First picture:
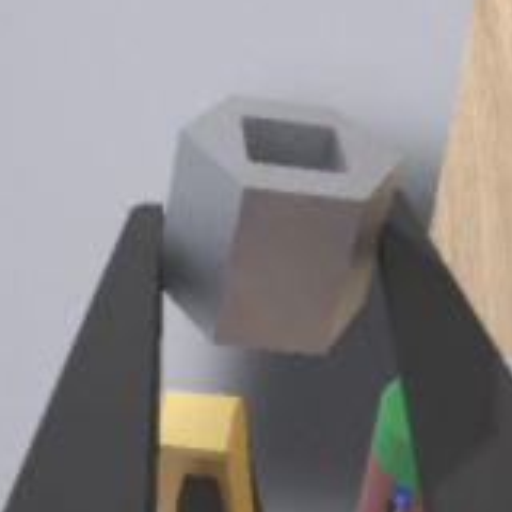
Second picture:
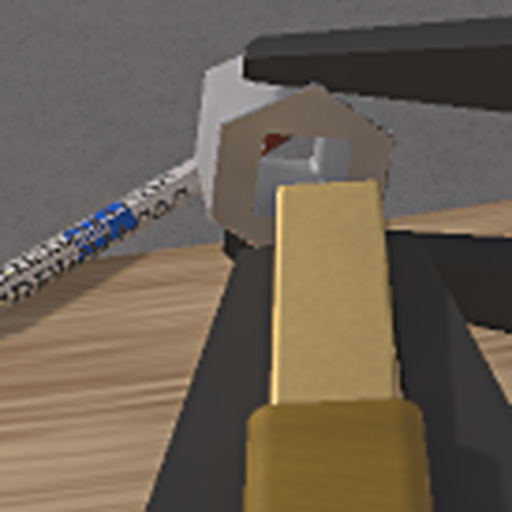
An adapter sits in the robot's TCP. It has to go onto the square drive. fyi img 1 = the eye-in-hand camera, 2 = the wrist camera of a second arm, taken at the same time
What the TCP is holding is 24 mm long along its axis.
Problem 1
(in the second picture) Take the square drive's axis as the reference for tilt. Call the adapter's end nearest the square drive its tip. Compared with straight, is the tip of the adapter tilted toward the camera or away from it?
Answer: The tip is tilted 11.8° toward the camera.

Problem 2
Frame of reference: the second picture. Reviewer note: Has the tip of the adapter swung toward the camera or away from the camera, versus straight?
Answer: The tip has swung 11.8° toward the camera.

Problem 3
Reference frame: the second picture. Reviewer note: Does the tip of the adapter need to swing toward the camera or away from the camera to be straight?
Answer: The tip needs to swing 11.8° away from the camera.

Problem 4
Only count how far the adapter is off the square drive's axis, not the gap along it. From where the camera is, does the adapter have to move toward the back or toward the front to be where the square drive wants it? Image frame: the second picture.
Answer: front

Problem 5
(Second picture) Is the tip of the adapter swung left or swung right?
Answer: It's swung right.

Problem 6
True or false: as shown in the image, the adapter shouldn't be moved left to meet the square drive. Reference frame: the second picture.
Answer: True

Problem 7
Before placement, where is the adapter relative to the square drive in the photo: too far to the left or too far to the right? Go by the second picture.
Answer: It's too far to the left.
